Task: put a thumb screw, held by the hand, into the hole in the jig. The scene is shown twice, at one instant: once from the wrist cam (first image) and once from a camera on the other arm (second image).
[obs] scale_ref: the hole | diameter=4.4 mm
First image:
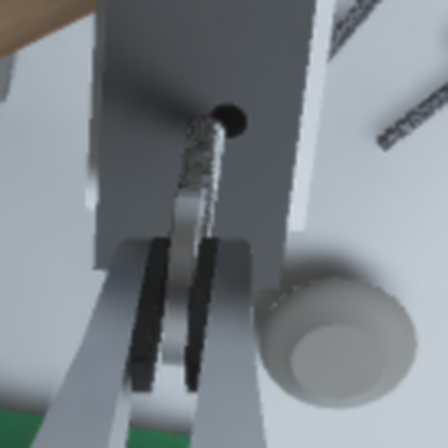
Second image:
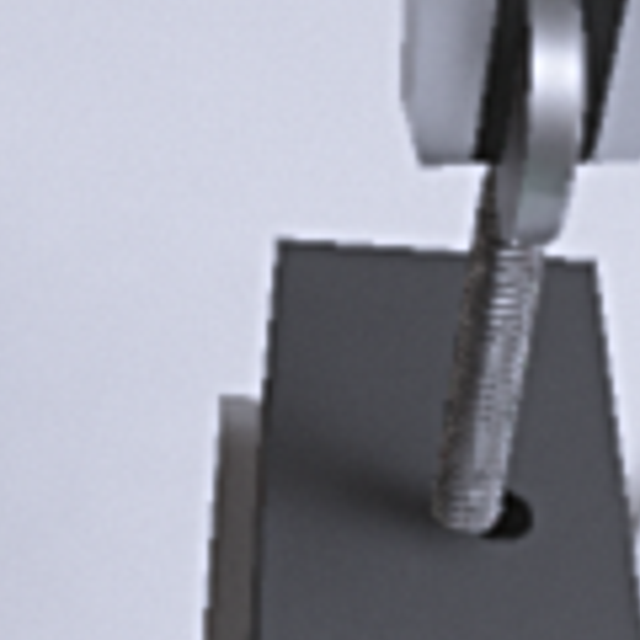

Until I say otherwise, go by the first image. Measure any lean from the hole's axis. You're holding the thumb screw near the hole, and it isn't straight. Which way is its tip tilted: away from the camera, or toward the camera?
away
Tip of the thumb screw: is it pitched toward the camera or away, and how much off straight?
Away, 2°
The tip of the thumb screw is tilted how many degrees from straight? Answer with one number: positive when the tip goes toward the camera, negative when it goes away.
-2°
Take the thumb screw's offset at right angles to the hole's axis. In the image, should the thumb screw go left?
No
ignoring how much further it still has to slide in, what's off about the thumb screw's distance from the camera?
it's too far
